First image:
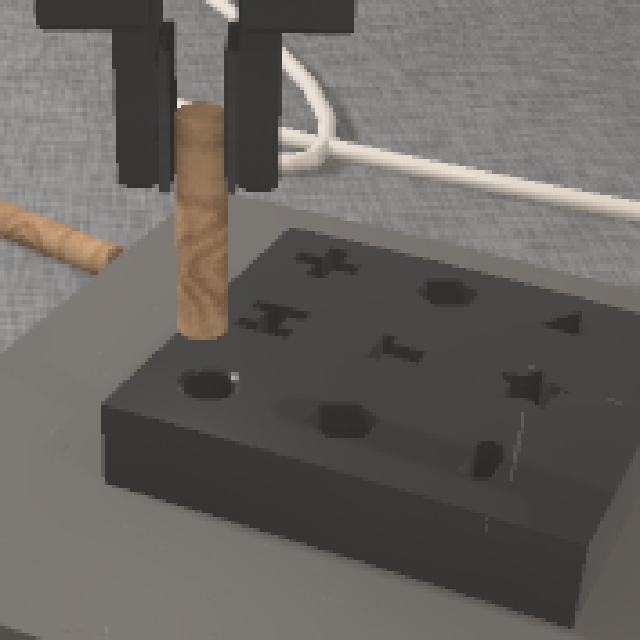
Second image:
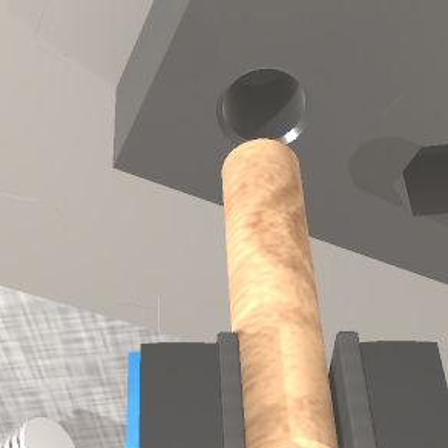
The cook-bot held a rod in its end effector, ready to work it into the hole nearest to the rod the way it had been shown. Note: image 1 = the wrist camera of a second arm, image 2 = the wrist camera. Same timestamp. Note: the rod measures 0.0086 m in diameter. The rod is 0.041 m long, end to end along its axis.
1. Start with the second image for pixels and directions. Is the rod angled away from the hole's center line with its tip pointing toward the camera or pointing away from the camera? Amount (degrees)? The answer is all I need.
0°
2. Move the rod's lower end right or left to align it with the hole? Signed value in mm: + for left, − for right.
-1.2
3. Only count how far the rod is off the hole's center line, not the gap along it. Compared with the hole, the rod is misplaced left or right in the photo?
Left
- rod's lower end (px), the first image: (202, 330)
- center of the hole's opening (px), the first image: (208, 382)
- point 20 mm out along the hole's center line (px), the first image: (208, 283)
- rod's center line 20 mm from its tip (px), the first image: (201, 227)
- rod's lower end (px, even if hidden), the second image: (260, 167)
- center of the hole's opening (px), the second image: (264, 110)
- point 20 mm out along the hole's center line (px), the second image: (276, 224)
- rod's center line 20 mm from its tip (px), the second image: (273, 296)
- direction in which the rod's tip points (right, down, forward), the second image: [-0.02, -0.82, 0.58]
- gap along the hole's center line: 10.7 mm
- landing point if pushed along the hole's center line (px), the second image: (254, 110)
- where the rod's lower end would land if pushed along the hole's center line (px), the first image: (202, 382)
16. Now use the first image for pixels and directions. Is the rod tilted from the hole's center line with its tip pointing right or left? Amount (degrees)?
0°
